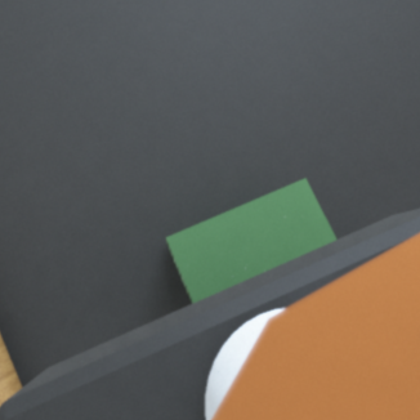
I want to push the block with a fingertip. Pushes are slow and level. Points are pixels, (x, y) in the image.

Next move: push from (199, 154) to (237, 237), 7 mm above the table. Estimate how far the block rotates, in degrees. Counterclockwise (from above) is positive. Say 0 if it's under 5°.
0
